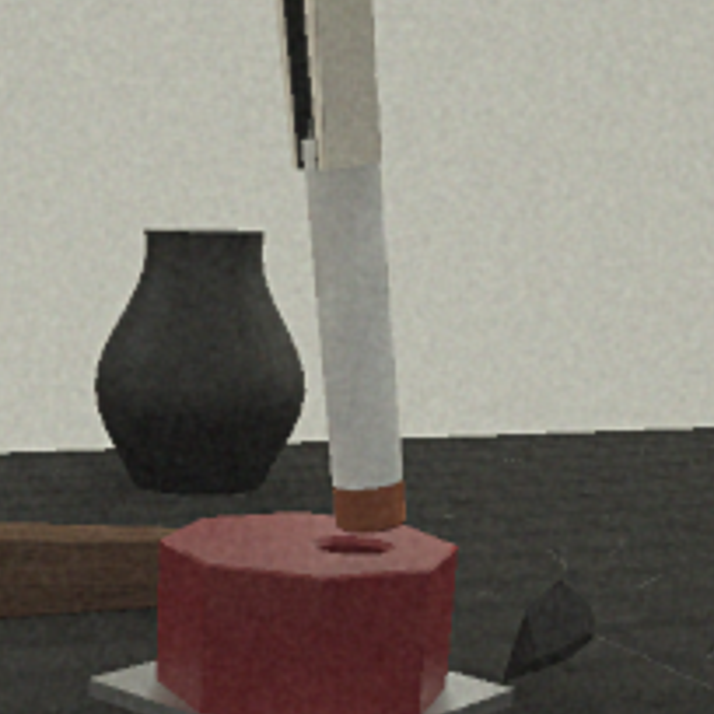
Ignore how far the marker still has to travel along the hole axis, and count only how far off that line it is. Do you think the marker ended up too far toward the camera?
Yes
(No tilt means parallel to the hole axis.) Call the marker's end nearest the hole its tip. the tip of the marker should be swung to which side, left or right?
left
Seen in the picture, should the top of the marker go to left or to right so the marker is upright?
right
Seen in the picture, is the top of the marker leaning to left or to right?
left
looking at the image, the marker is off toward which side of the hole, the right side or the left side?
the right side
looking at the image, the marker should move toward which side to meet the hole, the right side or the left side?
the left side
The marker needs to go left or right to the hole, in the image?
Left
